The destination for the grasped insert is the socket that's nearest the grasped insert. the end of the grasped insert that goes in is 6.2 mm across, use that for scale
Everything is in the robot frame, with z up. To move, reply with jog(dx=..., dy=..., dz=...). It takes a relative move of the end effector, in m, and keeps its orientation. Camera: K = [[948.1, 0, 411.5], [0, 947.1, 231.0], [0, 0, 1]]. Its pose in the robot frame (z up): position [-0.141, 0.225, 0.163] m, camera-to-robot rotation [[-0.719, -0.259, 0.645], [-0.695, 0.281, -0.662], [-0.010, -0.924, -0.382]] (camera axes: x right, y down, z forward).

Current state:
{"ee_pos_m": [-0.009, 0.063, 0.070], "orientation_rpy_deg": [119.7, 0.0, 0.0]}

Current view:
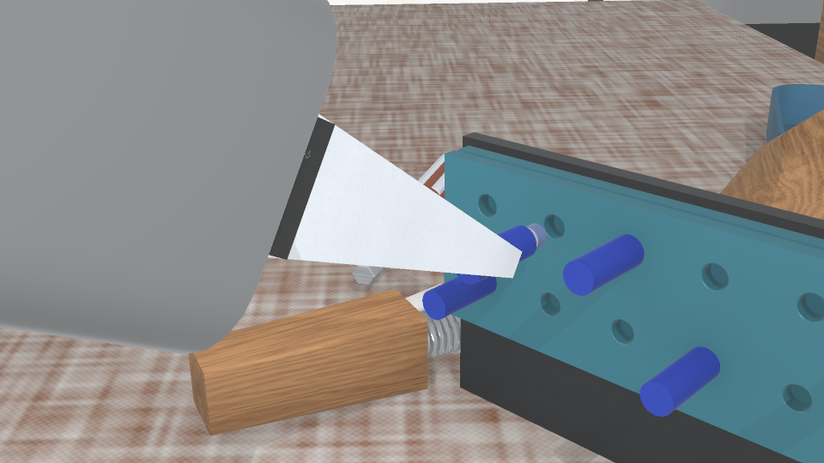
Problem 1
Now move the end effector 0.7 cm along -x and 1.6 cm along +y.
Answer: jog(dx=-0.007, dy=0.016, dz=0.000)
